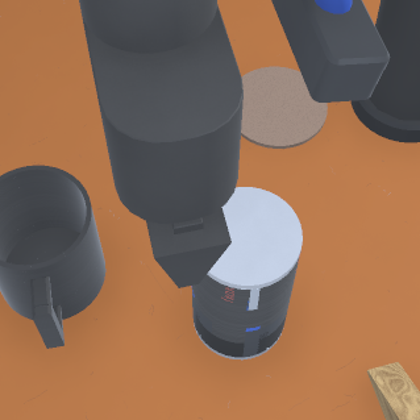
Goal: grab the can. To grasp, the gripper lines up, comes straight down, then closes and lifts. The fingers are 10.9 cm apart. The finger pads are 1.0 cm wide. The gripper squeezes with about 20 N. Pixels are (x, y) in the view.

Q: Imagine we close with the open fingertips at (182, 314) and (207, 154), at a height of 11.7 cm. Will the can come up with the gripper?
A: No
